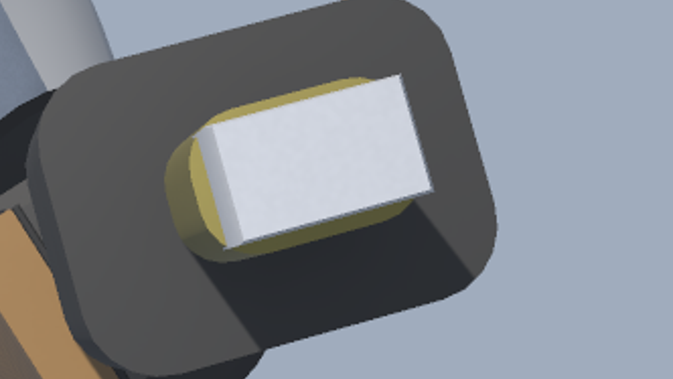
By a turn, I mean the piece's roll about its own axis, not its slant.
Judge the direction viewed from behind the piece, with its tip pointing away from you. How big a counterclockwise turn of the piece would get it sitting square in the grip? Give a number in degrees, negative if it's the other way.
-17

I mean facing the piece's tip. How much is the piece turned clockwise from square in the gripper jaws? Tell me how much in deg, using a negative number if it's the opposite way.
17
